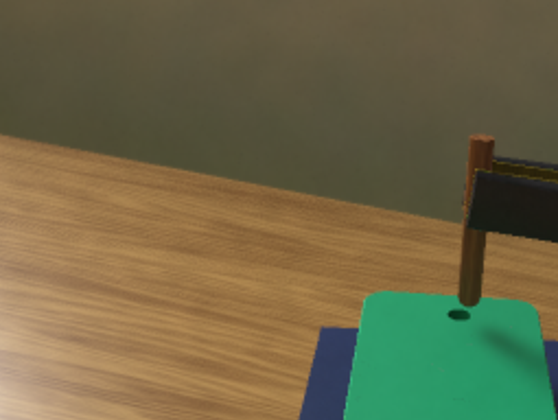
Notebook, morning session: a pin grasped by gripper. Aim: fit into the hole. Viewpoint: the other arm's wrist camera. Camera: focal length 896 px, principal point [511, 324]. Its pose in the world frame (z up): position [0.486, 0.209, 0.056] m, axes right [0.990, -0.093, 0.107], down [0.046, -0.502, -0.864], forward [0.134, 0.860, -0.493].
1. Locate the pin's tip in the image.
[468, 306]
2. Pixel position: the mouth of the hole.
[459, 314]
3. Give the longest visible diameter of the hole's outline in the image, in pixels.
24
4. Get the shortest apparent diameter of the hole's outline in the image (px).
11
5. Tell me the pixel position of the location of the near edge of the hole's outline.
[458, 320]
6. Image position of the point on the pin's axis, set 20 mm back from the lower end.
[474, 238]
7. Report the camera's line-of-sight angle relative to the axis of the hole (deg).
60.7
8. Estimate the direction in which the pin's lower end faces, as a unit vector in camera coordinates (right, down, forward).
[-0.09, 0.90, 0.42]
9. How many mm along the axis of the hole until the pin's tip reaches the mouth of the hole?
4.3 mm
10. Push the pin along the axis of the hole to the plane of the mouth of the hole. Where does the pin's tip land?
[467, 319]
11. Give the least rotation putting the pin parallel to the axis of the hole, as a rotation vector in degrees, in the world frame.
[5, 0, 0]
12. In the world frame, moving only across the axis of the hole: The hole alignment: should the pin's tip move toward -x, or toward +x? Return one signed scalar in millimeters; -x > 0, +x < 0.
2.1
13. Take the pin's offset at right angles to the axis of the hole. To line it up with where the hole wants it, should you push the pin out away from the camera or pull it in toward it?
Push out
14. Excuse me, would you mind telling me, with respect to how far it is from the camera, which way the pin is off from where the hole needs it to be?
Too near the camera
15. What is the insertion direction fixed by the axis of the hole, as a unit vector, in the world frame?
[0.00, 0.00, -1.00]
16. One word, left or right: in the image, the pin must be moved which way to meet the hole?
left
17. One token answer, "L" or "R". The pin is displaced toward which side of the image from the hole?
R
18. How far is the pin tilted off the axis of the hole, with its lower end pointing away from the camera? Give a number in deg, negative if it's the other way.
-4.8
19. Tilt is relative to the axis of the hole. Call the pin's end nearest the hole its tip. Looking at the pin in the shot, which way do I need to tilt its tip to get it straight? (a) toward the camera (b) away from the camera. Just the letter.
b
